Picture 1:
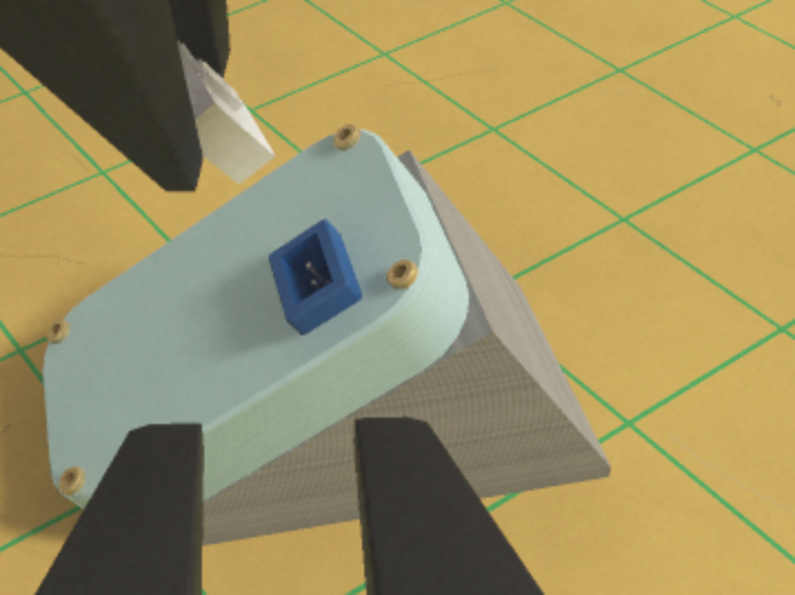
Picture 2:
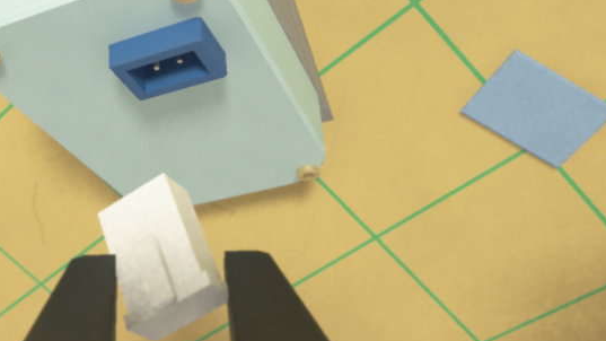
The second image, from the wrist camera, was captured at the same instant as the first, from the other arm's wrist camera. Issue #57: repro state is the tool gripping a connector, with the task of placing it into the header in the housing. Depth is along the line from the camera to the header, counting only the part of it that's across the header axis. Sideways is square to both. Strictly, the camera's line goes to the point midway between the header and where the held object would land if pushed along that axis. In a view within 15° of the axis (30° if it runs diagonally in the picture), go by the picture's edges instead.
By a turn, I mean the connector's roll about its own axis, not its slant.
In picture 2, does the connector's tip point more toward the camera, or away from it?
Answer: away

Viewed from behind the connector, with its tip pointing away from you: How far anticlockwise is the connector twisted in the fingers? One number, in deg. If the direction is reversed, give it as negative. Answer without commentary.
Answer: 30
